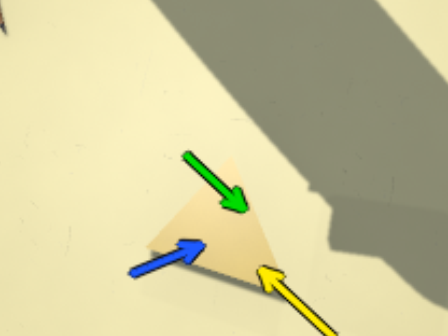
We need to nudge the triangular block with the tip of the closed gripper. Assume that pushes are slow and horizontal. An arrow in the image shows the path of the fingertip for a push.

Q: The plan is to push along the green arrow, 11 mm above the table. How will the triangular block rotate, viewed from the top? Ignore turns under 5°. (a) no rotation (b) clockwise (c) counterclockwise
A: b
